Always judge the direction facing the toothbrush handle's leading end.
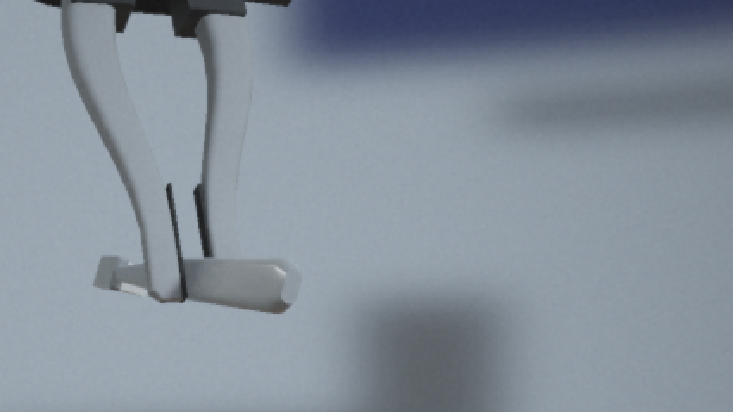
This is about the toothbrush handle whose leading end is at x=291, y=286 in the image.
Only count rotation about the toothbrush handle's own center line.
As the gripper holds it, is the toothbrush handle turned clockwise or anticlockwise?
Clockwise
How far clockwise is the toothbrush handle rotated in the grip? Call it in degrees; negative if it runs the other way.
17
